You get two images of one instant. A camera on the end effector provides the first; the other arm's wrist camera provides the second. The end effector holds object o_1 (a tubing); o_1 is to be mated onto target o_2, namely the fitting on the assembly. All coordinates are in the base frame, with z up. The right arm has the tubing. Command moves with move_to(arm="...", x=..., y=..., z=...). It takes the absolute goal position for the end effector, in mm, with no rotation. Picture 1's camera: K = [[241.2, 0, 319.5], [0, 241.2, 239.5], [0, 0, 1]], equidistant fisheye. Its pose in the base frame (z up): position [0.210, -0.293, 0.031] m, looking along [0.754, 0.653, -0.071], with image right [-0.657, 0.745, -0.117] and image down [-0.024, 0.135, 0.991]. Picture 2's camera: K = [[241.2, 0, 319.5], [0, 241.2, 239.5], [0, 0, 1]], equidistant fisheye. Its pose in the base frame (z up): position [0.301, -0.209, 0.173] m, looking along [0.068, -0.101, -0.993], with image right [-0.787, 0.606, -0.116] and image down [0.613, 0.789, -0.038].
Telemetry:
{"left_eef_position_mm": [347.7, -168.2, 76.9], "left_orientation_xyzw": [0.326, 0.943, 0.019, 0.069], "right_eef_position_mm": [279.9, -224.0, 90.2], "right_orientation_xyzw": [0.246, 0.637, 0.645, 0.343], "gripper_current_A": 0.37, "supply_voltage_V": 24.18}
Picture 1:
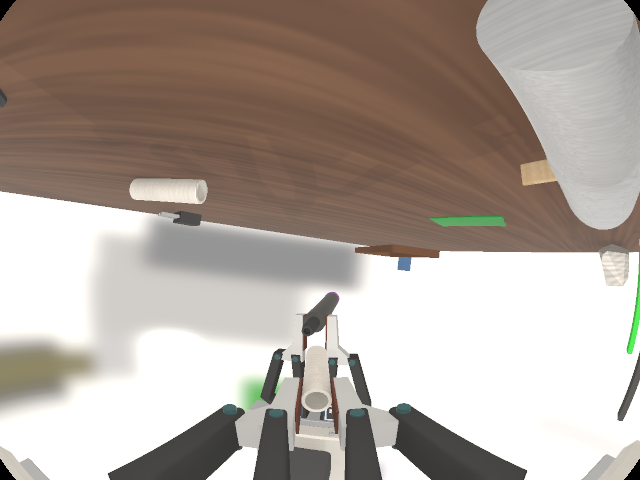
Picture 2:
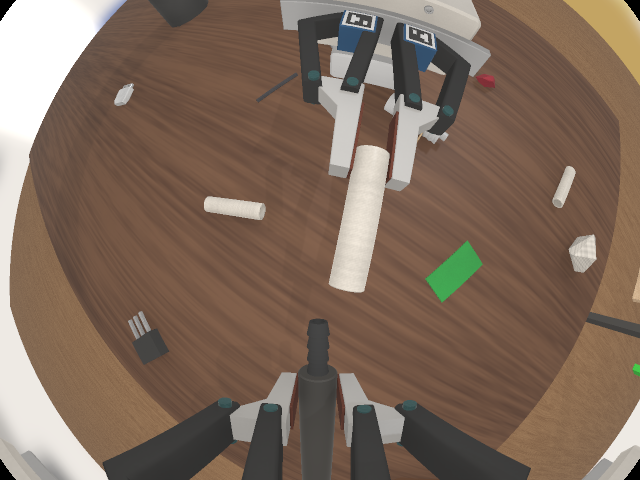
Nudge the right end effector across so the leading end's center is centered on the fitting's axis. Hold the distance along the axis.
move_to(arm="right", x=288.1, y=-230.7, z=81.8)
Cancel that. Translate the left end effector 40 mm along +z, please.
move_to(arm="left", x=347.7, y=-168.2, z=116.9)
